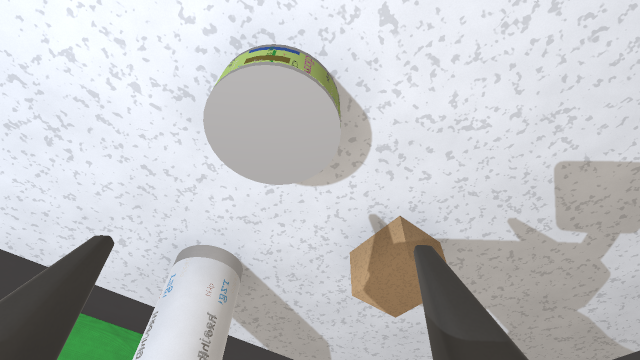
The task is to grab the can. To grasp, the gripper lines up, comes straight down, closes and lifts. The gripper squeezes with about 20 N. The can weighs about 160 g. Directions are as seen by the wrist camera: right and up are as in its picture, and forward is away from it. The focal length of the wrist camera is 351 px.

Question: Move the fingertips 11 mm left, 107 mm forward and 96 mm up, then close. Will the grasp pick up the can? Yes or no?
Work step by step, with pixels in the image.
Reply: Open fingertips: [197, 54] and [348, 58]
Their height above the table: 8 mm
Way in: clear.
The fingers overlap it by 27 mm from their tips.
They meet a corner or a slope.
That's too steep for friction to hold.
Answer: No

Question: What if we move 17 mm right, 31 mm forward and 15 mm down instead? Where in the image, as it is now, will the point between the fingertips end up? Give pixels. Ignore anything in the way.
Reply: [318, 268]

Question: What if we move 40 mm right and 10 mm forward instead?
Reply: [385, 239]
